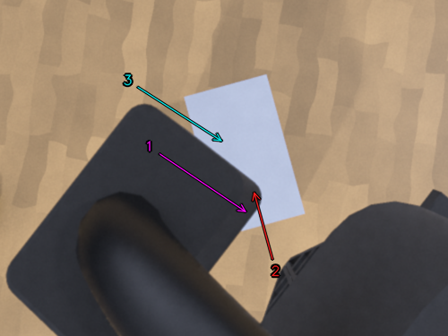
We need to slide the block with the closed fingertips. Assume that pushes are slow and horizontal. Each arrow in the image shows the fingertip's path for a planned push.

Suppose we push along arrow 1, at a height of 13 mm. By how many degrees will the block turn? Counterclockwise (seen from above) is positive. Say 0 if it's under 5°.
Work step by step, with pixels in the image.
The push goes from (159, 153) to (245, 211).
In the image, it goes mostly right.
The center of mass is at (244, 155).
The push's line passes below the center of mass.
Pushing right, below the center of mass, turns it counterclockwise.
Answer: 30
